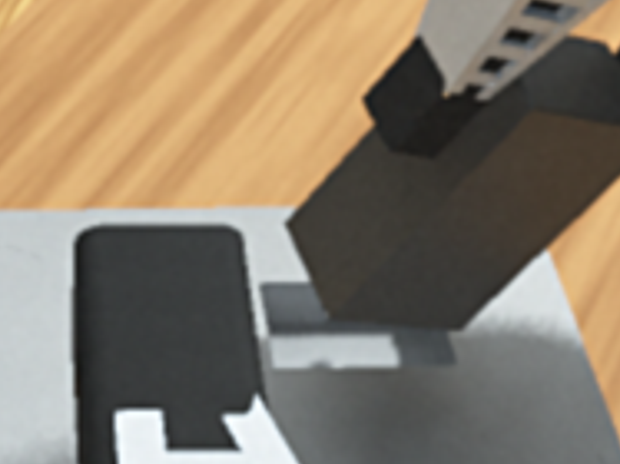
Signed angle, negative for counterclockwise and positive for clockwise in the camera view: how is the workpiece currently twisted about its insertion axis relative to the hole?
-18°
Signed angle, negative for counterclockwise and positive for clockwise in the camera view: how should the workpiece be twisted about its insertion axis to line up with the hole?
18°
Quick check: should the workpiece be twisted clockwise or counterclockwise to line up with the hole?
clockwise
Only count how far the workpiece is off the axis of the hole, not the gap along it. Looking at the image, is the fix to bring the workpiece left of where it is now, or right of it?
The fix is to bring it left.
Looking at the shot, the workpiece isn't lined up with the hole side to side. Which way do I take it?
Left
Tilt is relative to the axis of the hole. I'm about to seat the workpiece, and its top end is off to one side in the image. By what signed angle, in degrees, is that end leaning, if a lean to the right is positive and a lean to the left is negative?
29°
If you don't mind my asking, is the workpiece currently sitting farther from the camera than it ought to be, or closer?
closer
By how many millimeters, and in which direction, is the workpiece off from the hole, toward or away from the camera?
4.0 mm toward the camera
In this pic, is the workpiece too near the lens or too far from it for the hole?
Too near
